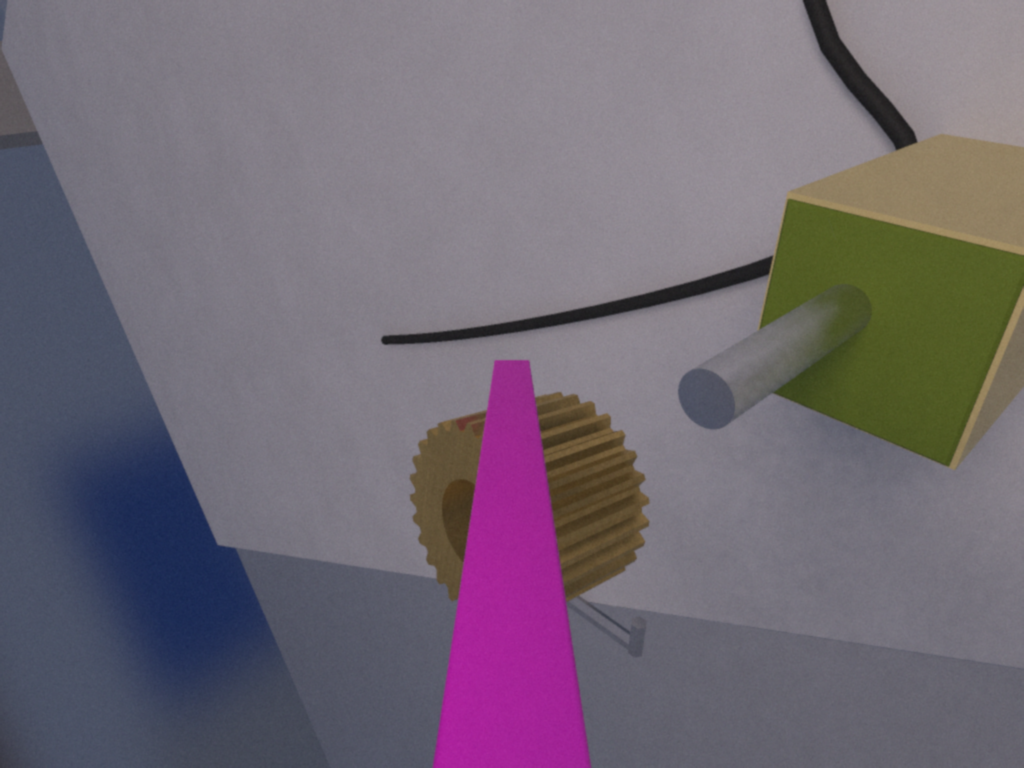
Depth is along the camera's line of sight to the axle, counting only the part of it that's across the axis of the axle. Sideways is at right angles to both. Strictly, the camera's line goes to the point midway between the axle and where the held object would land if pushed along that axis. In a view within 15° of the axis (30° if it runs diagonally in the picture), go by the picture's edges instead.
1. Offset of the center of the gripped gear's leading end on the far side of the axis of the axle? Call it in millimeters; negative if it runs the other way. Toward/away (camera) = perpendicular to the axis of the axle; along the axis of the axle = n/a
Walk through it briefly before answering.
Leading end at (573, 485), axle at (705, 399)
Gap along the axis ≈ 35.7 mm
Pushed straight on, it lands at (706, 399)
Its miss has a component of 0.3 px towards the camera
Scale that way ≈ 4.42 px/mm
Offset = 0.3 / 4.42 = 0.1 mm
So: -0.1

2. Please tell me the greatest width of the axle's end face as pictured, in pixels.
66

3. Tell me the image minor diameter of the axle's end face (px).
51

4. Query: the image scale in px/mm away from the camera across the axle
4.4

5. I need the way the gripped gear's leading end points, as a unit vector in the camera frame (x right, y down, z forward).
[0.75, -0.18, 0.64]
